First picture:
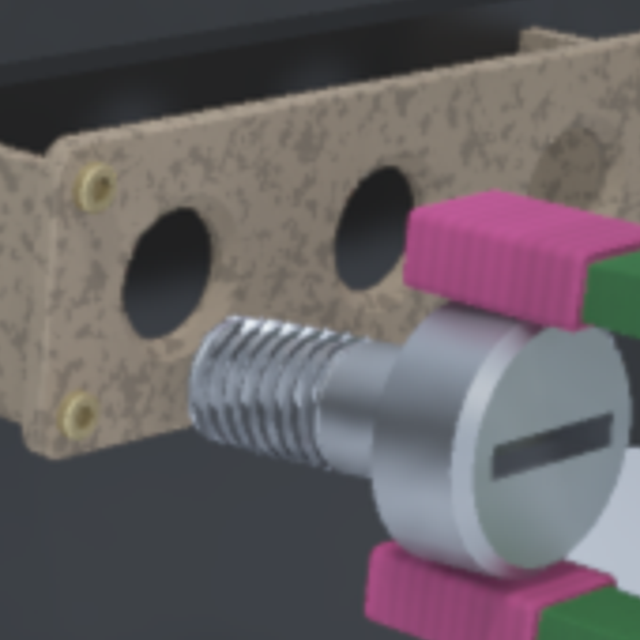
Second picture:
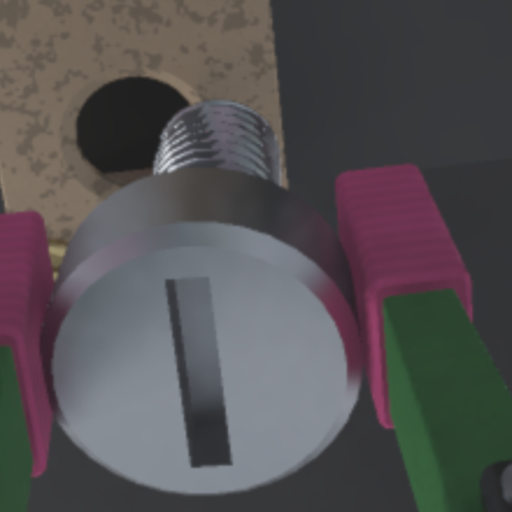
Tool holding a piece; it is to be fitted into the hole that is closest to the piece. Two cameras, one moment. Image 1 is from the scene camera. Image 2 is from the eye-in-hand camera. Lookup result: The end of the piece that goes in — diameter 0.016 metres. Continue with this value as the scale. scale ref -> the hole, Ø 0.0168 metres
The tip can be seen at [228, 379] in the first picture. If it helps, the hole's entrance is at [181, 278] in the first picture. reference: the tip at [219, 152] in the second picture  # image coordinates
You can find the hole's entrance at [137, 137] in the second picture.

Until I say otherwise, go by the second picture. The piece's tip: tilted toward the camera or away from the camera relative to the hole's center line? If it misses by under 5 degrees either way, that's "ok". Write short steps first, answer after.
Tip at [219, 152]
30 mm back along its center line: [208, 277]
If it were straight, that would be at [234, 279]
The difference has a component of 2.9 px toward the camera
At about 8.17 px/mm, that's 2.9 / 8.17 = 0.4 mm
Its back end leans asin(0.4 / 30) = 1° that way, so its tip points away from the camera
So: ok
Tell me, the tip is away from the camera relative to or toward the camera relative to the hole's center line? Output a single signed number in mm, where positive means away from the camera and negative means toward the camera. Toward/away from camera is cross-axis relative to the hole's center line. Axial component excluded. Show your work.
The second picture: tip at [219, 152], hole at [137, 137]
The first picture: tip at [228, 379], hole at [181, 278]
Let g be the gap along the axis, d the offset away from the second picture's camera, and s the offset to the right in the second picture
s ≈ 10.6 mm
In the second picture it looks 1.7 mm out along the axis: 0.43 g + 0.9 d - 0.07 s = 1.7
In the first picture it looks 9.1 mm out along the axis: 0.75 g - 0.63 d + 0.18 s = 9.1
Solving: g = 8.5 mm, d = -1.3 mm
So: -1.3
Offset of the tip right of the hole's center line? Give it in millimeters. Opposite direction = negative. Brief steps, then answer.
Tip at [219, 152], hole at [137, 137]
Gap along the axis ≈ 8.4 mm
Pushed straight in, it lands at [215, 124]
Its miss has a component of 79.2 px right
Scale that way ≈ 7.46 px/mm
Offset = 79.2 / 7.46 = 10.6 mm
So: 10.6
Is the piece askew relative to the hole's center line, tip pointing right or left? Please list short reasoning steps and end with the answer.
Tip at [219, 152]
30 mm back along its center line: [208, 277]
If it were straight, that would be at [234, 279]
The difference has a component of 26.0 px left
At about 9.5 px/mm, that's 26.0 / 9.5 = 2.7 mm
Its back end leans asin(2.7 / 30) = 5° that way, so its tip points right
So: Right
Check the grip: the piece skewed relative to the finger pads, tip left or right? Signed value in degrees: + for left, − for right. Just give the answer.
-5
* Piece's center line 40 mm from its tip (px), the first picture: [501, 435]
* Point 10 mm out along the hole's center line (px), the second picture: [136, 172]
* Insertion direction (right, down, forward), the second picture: [-0.09, -0.37, 0.93]
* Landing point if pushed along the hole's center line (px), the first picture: [177, 362]
